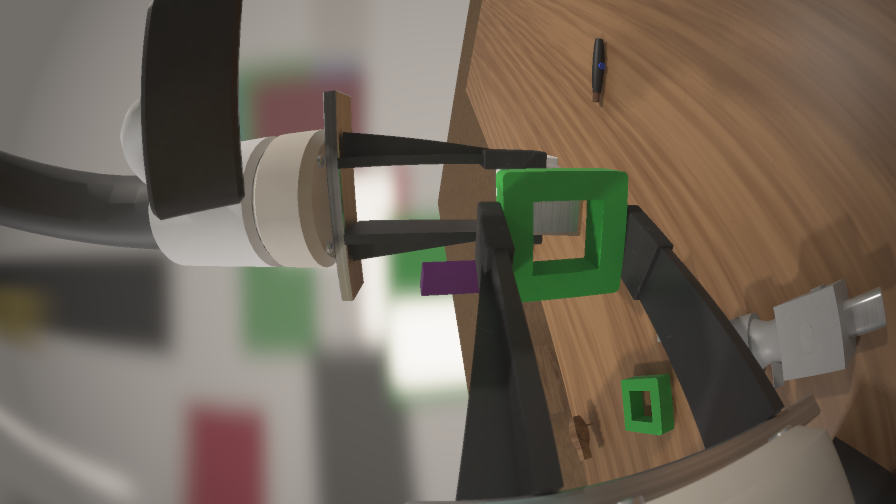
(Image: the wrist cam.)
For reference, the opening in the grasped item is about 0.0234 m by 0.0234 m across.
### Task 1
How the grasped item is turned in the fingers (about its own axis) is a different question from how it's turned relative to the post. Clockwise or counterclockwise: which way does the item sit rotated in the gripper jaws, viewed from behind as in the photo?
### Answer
Counterclockwise

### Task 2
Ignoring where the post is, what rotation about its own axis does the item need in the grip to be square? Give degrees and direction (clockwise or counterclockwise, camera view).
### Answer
3° clockwise

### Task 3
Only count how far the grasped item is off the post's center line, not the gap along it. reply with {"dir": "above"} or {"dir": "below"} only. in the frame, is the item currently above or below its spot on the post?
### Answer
{"dir": "below"}

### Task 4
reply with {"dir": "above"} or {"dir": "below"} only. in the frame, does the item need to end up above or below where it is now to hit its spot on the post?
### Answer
{"dir": "above"}

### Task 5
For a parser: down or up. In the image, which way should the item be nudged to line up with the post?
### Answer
up

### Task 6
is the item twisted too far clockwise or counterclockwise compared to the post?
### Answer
counterclockwise

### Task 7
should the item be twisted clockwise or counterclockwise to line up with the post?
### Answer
clockwise

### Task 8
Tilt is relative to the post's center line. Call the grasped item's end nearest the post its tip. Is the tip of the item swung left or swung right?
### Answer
It's swung left.

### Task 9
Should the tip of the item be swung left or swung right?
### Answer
It should be swung right.

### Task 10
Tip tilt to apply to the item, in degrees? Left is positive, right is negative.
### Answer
-6°
